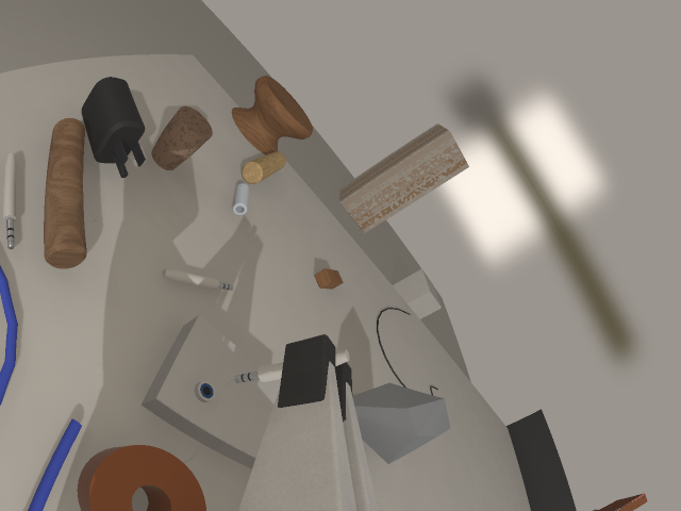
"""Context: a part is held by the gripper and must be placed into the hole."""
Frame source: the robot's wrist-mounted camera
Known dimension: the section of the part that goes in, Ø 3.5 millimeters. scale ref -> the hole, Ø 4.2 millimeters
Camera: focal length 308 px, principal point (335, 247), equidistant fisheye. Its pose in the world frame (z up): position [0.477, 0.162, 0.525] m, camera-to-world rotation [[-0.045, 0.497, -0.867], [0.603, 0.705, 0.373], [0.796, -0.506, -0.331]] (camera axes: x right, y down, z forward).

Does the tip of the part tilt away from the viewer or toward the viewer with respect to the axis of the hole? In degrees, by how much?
toward, 9 degrees
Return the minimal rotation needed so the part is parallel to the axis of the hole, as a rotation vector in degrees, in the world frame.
[14, 1, 0]
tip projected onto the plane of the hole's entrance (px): (221, 385)
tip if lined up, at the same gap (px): (221, 385)
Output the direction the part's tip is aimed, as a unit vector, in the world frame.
[0.02, -0.24, -0.97]
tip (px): (235, 379)
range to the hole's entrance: 14.2 cm
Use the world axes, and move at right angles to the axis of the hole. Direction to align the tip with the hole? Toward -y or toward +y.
-y
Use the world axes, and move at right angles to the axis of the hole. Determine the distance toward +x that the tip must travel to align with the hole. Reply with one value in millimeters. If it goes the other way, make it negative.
7
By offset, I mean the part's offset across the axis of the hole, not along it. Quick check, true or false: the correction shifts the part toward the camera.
True
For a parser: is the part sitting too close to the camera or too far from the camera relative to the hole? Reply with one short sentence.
It is too far from the camera.
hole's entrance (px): (206, 390)
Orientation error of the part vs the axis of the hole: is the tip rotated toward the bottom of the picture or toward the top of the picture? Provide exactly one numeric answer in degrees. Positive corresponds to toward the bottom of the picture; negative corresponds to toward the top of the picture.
-10
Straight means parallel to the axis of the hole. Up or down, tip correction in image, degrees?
Down 10°
